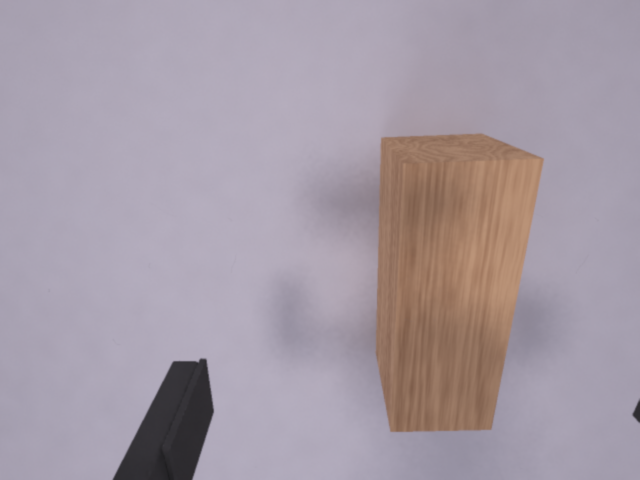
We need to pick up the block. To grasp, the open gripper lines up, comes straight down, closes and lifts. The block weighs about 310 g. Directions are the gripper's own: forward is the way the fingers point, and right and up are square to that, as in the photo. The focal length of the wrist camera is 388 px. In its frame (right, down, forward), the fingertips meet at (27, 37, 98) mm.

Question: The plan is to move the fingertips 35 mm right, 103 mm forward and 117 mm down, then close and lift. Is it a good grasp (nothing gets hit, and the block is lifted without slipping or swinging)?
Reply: No
